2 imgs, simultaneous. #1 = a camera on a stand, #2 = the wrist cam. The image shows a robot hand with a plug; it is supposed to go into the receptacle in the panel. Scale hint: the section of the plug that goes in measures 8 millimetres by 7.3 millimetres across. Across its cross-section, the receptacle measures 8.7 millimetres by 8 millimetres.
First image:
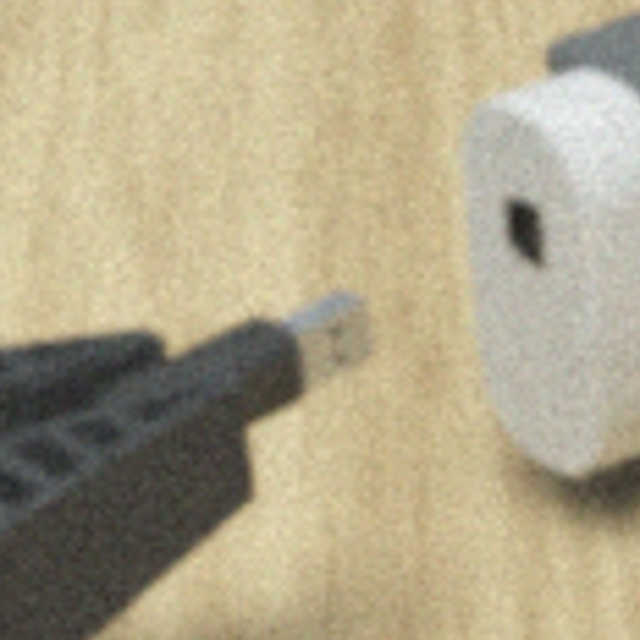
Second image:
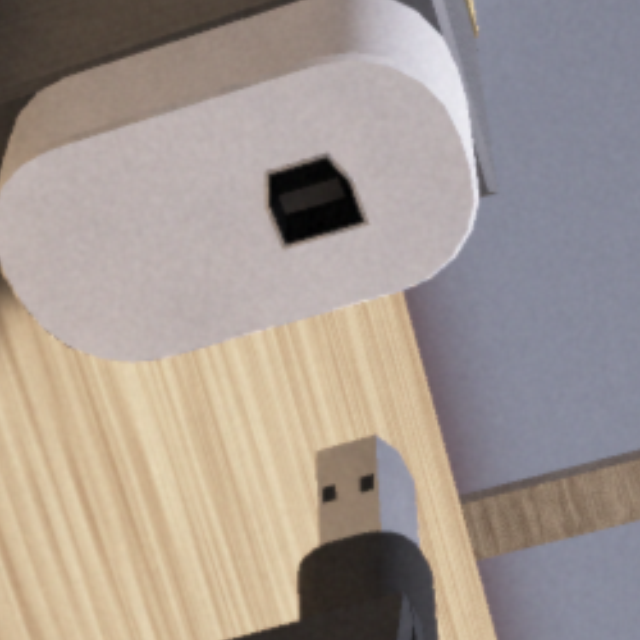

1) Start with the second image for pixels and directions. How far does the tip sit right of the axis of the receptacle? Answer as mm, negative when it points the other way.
4.6
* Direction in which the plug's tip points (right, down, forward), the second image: [-0.07, -0.82, 0.56]
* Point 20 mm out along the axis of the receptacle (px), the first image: [395, 279]
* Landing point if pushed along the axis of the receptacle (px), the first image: [566, 239]
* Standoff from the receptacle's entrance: 32.3 mm
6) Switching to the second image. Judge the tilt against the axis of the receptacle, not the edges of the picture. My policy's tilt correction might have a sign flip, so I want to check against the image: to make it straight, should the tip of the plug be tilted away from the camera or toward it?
The tip should be tilted away from the camera.
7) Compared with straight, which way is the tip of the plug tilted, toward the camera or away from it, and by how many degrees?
Toward the camera, 8°
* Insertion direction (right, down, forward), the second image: [-0.05, -0.74, 0.67]
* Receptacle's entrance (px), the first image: [524, 230]
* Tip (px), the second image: [360, 466]
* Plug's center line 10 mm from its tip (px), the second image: [364, 551]
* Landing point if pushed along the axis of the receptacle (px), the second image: [356, 269]
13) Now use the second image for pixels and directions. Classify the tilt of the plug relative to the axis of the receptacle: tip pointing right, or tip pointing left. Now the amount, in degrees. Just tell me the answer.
Left, 1°
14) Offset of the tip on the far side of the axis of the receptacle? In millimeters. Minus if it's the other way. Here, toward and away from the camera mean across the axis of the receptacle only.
8.0
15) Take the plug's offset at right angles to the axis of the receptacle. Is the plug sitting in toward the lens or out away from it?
out
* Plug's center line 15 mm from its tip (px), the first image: [260, 367]
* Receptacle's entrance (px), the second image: [311, 200]
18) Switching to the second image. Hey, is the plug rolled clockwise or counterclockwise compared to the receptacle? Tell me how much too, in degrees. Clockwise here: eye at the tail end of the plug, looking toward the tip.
Counterclockwise, 2°
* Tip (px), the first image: [353, 320]
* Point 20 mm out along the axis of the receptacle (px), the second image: [309, 313]
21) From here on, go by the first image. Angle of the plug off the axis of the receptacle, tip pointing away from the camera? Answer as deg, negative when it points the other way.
6
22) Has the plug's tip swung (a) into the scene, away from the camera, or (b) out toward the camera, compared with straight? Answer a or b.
a
